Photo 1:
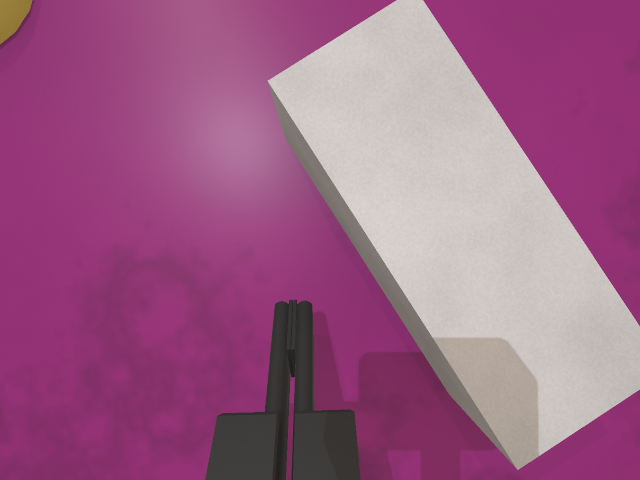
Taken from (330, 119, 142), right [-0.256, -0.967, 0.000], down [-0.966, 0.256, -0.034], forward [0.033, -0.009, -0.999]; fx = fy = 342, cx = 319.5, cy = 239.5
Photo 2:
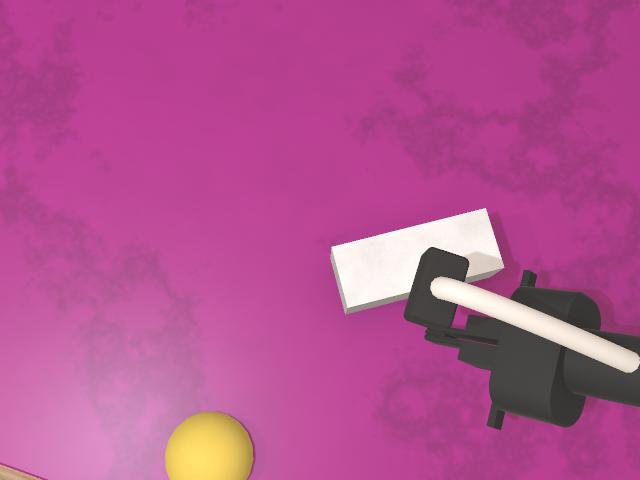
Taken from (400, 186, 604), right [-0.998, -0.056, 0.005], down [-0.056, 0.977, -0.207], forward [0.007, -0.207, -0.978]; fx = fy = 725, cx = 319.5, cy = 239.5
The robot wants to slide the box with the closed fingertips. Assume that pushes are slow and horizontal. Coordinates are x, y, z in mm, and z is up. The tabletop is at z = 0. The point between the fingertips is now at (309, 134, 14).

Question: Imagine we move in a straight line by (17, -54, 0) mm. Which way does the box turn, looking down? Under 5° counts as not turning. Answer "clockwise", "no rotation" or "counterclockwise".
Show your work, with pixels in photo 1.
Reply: The push goes from (294, 315) to (422, 234).
In photo 1, it goes mostly right.
The center of mass is at (435, 229). Projected to the push's height, it's at (426, 231).
The push's line passes through the center of mass.
Pushing right, through the center of mass, slides it with almost no turn.
Answer: no rotation
